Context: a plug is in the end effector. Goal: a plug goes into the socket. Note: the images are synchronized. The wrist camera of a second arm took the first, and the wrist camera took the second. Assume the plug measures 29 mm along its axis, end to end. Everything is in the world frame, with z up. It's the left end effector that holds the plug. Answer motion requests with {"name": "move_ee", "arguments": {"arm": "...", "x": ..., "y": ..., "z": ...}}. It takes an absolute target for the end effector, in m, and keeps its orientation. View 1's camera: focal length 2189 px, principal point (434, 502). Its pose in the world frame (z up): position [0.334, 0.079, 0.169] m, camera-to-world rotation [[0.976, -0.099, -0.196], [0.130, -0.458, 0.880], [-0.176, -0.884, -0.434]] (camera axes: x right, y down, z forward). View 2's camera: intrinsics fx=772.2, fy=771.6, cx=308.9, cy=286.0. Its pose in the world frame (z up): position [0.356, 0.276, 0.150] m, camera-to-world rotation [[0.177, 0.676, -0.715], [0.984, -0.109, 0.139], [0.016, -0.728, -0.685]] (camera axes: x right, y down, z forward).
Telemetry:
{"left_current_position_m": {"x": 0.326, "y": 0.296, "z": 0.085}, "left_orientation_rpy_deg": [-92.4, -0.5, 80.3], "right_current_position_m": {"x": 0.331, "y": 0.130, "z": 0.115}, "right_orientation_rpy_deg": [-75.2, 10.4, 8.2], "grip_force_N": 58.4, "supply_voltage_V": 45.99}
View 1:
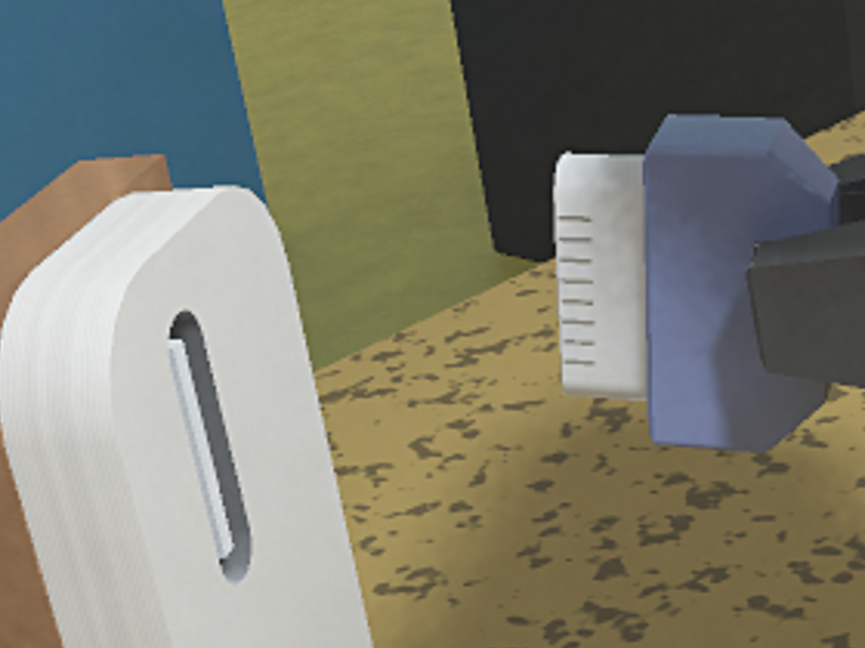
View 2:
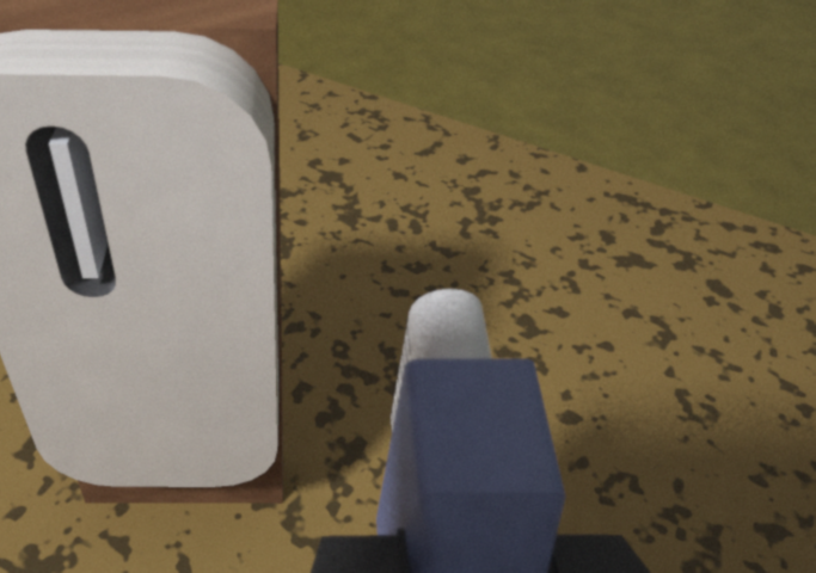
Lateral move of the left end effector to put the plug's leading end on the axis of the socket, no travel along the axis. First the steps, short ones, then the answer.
Now at {"x": 0.326, "y": 0.296, "z": 0.085}
Move by {"x": -0.007, "y": -0.043, "z": 0.002}
x: 0.326 - 0.007 = 0.319
y: 0.296 - 0.043 = 0.253
z: 0.085 + 0.002 = 0.087
=> {"name": "move_ee", "arguments": {"arm": "left", "x": 0.319, "y": 0.253, "z": 0.087}}

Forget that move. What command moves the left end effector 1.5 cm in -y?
{"name": "move_ee", "arguments": {"arm": "left", "x": 0.326, "y": 0.281, "z": 0.085}}
